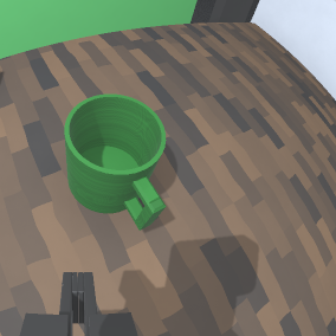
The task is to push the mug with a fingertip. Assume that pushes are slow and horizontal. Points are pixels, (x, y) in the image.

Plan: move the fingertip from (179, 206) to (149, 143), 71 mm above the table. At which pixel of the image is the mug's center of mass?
(113, 165)

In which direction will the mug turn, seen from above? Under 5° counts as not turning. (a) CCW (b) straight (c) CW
a
